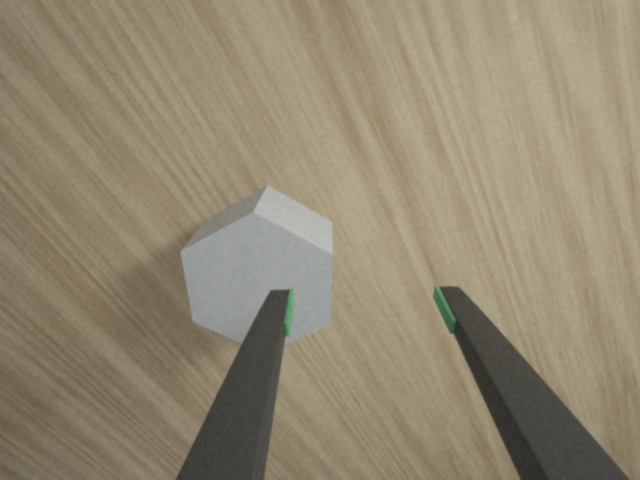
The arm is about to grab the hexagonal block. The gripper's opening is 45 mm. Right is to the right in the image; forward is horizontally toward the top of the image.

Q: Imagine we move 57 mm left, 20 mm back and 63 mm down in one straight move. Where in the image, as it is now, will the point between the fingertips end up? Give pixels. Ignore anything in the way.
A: (239, 253)

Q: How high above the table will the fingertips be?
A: 18 mm

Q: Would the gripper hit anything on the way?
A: Yes.
